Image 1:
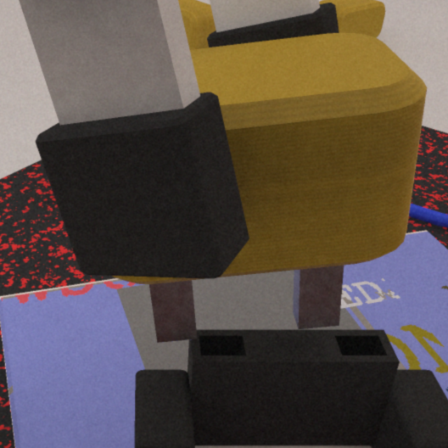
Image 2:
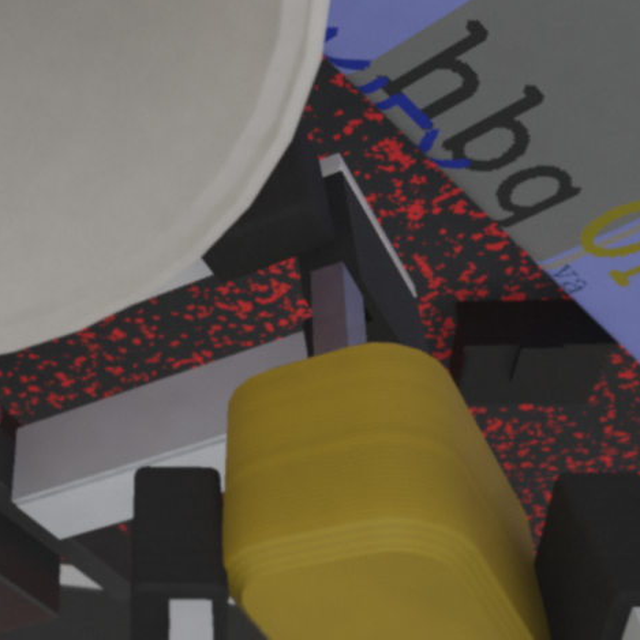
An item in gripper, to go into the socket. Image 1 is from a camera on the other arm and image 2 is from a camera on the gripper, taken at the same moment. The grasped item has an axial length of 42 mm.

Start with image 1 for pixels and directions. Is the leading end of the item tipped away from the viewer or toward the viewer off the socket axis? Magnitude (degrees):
away, 3°
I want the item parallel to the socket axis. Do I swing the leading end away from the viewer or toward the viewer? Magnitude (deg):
toward, 3°
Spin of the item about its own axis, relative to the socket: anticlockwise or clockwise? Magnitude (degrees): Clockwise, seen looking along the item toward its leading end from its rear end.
anticlockwise, 1°
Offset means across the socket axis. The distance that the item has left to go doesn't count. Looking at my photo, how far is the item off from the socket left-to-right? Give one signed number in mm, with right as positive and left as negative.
-7.4 mm
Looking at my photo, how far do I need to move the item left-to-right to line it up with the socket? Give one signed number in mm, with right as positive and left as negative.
+7.4 mm
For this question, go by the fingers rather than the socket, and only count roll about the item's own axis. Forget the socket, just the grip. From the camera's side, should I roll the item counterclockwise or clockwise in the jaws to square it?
clockwise
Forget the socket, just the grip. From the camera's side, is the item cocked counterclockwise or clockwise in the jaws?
counterclockwise
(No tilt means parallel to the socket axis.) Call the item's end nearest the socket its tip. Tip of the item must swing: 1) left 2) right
1
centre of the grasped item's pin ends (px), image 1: (245, 327)
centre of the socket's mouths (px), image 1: (291, 345)
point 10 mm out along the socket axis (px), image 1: (299, 295)
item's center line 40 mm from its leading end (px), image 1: (238, 87)
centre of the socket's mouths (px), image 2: (376, 356)
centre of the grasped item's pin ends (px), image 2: (370, 338)
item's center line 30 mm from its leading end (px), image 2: (390, 549)
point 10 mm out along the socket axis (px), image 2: (387, 420)
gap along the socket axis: 2.3 mm
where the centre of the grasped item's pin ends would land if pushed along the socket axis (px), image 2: (368, 323)
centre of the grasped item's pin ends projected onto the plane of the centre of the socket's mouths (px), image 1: (244, 339)
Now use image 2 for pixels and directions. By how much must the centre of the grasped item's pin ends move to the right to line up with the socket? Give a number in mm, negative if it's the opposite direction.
0.3
